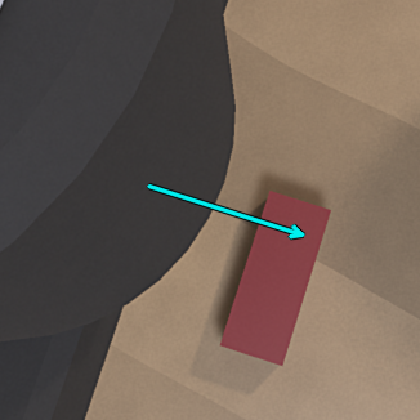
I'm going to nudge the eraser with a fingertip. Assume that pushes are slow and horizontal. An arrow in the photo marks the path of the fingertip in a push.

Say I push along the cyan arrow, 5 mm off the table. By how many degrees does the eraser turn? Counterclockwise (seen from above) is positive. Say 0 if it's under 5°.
-34
